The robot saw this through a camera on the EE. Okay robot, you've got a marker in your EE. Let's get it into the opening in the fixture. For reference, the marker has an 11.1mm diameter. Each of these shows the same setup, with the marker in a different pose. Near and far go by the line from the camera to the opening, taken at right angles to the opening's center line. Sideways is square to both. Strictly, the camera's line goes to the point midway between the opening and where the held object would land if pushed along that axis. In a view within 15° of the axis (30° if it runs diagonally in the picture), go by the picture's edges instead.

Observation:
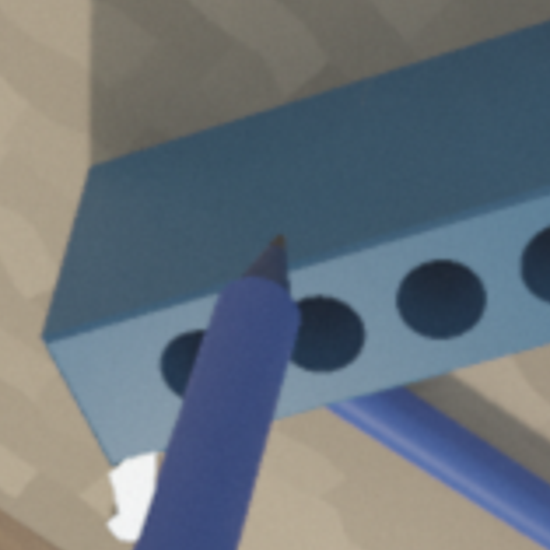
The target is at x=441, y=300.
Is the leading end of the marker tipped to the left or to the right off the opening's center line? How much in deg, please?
right, 6°

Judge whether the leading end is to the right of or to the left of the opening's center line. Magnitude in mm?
left, 22.7 mm

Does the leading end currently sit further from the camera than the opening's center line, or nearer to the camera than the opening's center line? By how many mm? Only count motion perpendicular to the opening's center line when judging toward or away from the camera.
nearer, 9.7 mm
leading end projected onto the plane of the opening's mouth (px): x=281, y=232

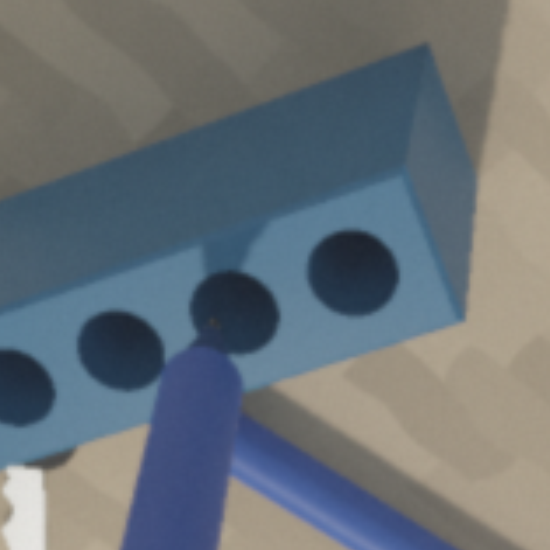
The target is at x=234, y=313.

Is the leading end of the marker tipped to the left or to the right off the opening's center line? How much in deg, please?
left, 4°

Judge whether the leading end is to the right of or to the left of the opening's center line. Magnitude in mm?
left, 2.3 mm

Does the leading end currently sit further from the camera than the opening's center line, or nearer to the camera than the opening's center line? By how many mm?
further, 2.3 mm
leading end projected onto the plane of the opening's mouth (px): x=214, y=321

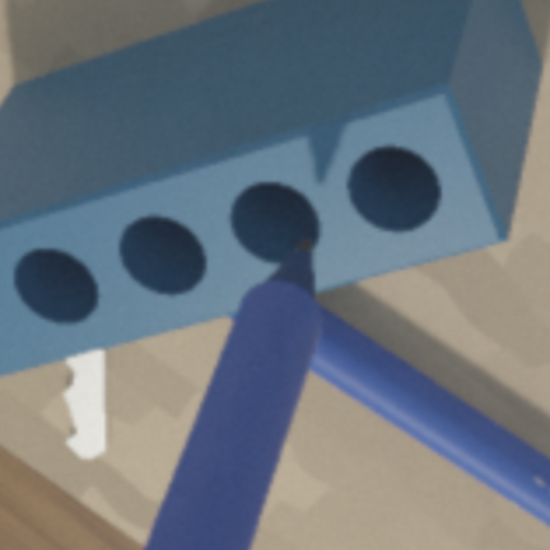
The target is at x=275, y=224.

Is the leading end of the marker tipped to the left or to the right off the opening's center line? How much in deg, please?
0°

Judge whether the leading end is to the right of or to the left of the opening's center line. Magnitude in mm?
right, 5.1 mm

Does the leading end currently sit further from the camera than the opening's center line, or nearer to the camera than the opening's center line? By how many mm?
nearer, 3.5 mm
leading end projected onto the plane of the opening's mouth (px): x=316, y=218

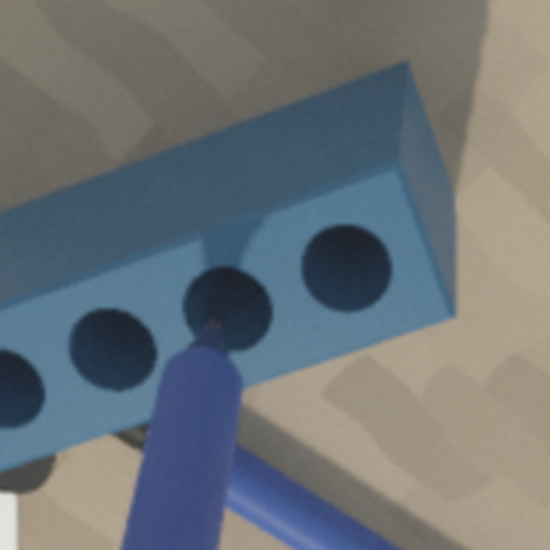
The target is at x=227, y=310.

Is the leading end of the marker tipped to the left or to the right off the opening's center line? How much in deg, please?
left, 3°

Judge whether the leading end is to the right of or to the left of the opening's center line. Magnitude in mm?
left, 1.4 mm

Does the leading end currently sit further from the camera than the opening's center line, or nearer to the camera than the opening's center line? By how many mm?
further, 1.8 mm
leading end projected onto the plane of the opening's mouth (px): x=215, y=318

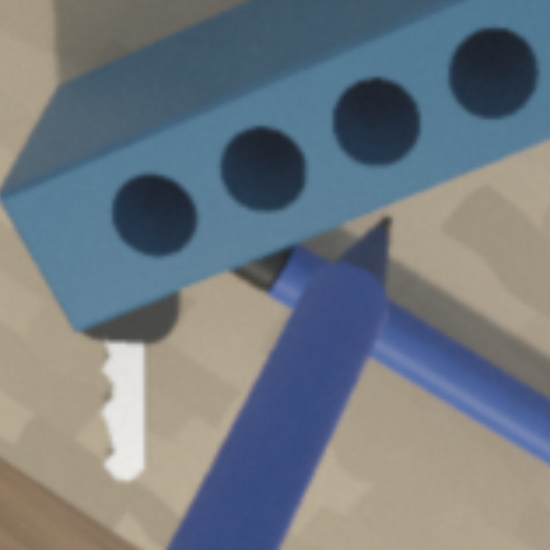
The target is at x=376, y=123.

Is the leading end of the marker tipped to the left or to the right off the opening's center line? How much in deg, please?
right, 14°

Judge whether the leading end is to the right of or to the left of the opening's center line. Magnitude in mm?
right, 2.3 mm

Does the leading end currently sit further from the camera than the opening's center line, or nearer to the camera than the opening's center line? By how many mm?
further, 3.8 mm
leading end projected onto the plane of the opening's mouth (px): x=390, y=149

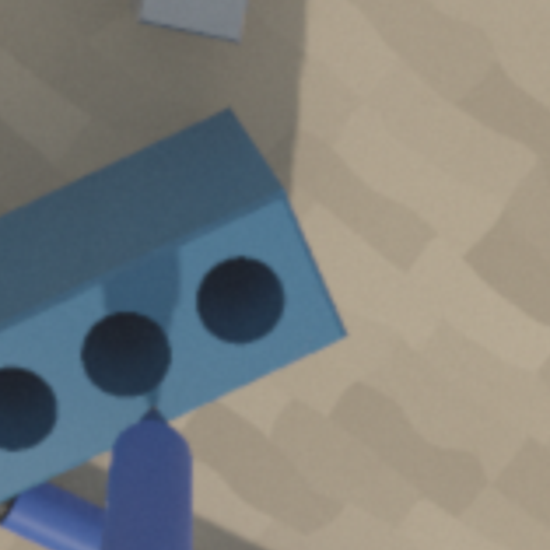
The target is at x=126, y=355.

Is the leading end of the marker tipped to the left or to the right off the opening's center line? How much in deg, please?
right, 7°

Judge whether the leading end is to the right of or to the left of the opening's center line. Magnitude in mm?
right, 1.7 mm

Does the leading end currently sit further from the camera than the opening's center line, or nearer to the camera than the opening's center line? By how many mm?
further, 8.9 mm
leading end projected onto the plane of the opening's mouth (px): x=153, y=408
